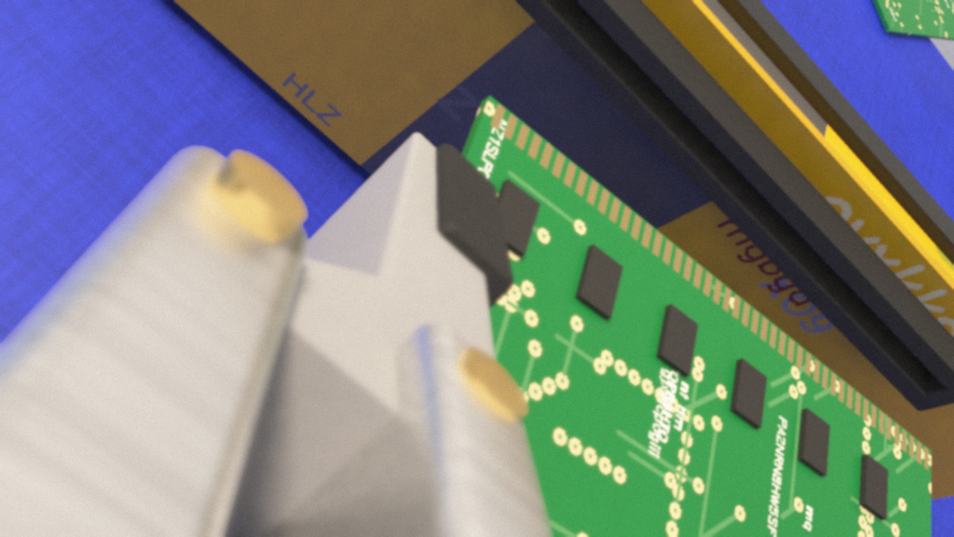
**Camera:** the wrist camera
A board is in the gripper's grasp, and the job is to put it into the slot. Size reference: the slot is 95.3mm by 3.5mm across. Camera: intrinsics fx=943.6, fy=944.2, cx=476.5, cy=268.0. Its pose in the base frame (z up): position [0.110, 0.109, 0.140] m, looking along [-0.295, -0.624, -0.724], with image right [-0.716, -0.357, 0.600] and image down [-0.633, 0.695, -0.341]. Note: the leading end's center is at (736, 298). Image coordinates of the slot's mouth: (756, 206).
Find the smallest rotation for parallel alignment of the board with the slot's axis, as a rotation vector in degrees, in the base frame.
[2, 0, -8]
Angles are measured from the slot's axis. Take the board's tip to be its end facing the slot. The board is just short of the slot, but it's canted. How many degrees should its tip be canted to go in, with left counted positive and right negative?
-5°
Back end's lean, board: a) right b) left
a
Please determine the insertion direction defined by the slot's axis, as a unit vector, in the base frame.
[0.00, -1.00, 0.00]
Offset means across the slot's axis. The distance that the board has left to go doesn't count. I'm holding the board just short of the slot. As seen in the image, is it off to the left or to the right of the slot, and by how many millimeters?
To the right, 1 mm
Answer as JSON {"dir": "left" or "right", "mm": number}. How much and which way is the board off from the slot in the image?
{"dir": "right", "mm": 1}
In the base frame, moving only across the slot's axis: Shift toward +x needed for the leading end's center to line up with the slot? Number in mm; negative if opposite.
+1
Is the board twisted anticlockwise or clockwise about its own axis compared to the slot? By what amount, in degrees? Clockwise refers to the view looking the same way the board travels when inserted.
Clockwise, 1°
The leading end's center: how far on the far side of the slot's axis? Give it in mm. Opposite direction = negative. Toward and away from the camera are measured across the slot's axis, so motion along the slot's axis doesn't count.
+1
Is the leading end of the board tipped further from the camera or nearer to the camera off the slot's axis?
Nearer
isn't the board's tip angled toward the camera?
yes
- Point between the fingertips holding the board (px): (707, 521)
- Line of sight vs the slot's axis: 42°
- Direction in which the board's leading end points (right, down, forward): [0.27, -0.79, 0.55]
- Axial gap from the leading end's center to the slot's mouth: 19 mm
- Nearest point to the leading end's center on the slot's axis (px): (733, 294)
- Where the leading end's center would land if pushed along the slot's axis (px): (759, 209)
